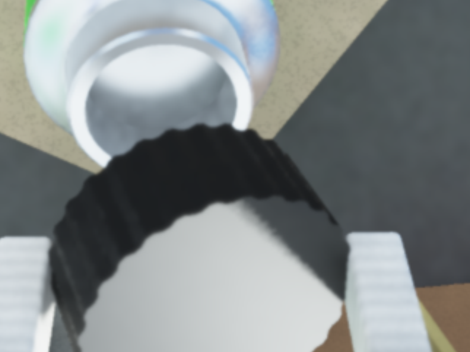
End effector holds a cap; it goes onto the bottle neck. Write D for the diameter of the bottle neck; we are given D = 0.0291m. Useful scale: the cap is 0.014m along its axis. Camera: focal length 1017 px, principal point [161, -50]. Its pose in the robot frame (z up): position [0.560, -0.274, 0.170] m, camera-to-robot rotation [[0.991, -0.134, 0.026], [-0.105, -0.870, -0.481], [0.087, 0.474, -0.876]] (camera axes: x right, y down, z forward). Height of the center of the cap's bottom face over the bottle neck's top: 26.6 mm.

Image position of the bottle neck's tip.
[161, 109]

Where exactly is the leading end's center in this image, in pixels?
[178, 235]

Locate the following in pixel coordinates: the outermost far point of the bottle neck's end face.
[171, 178]

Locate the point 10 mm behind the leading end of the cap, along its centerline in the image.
[207, 289]

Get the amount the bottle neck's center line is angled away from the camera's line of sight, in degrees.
38°

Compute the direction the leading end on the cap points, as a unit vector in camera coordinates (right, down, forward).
[-0.34, -0.44, 0.83]

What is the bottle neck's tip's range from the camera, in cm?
15.9 cm

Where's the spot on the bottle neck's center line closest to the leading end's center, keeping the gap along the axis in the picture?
[178, 233]

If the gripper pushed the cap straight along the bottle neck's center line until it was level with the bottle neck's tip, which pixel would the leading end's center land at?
[161, 111]

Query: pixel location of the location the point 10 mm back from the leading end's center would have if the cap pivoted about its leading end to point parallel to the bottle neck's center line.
[187, 293]

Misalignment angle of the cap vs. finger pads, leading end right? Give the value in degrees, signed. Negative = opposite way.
-21

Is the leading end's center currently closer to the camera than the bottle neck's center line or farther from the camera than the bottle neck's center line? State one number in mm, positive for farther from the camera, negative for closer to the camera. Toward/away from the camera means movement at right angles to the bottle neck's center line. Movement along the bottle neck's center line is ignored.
0.3

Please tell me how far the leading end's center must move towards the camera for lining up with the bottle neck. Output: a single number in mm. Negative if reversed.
0.3

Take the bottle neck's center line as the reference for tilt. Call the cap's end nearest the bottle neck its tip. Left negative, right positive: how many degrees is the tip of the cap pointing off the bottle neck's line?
-15°

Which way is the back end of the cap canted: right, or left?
It's canted right.

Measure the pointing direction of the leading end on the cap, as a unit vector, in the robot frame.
[-0.26, 0.02, -0.97]

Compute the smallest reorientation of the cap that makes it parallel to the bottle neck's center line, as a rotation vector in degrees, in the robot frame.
[-1, -15, 0]
